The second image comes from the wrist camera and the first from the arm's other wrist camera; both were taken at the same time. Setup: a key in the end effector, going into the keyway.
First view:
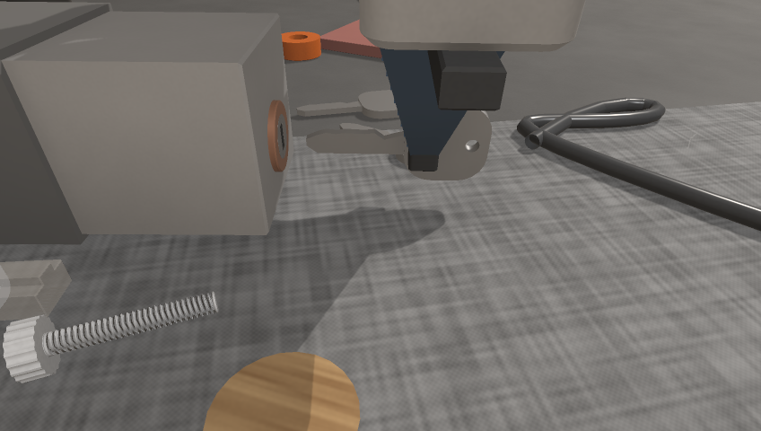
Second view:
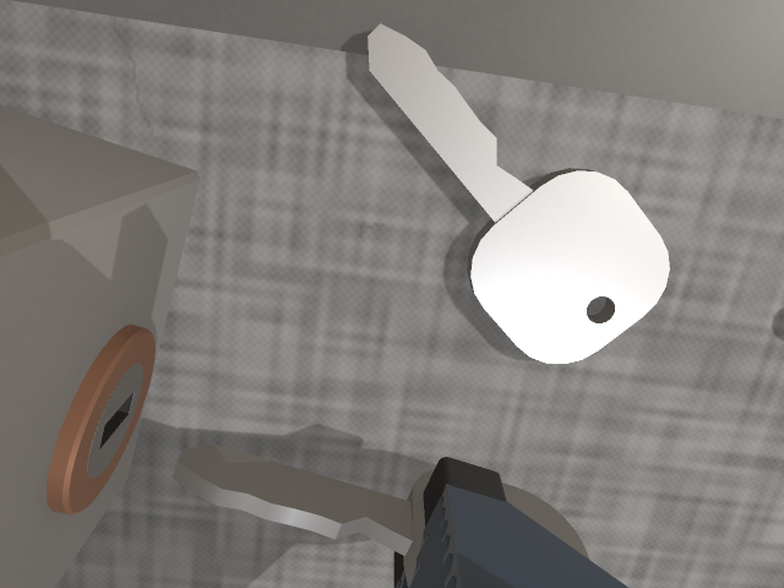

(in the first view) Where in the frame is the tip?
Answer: [306, 140]
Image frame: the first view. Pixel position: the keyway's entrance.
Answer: [282, 136]
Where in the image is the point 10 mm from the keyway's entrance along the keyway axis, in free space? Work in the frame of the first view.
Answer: [316, 136]
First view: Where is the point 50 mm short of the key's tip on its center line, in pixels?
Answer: [481, 143]
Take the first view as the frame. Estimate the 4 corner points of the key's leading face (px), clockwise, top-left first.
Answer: [307, 134], [307, 141], [306, 145], [305, 139]
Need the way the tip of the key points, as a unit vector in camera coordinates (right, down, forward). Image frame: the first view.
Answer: [-1.00, -0.02, 0.01]
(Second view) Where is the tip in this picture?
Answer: [177, 463]
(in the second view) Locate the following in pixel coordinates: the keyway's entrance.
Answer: [117, 419]
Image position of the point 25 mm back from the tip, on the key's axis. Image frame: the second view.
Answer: [385, 523]
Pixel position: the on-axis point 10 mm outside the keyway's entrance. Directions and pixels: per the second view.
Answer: [206, 443]
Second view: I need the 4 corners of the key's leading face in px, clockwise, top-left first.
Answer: [183, 449], [178, 465], [172, 477], [177, 461]
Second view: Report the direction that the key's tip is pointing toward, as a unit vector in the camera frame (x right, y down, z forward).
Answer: [-0.94, -0.32, -0.13]
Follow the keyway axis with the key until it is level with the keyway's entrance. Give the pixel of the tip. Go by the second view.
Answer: [110, 445]
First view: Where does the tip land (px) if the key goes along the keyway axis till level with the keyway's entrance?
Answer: [280, 140]
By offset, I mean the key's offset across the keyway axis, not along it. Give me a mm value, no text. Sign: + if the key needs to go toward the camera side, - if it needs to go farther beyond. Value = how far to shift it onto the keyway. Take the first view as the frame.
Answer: -3.1
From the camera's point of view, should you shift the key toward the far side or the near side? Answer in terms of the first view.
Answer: The far side
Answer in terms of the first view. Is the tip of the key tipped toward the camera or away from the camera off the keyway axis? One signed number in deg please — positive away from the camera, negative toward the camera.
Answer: 1.0
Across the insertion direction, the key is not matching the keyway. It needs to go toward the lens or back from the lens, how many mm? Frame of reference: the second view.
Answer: Toward the lens, 1.6 mm.
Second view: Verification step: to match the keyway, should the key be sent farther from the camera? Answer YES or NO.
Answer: NO
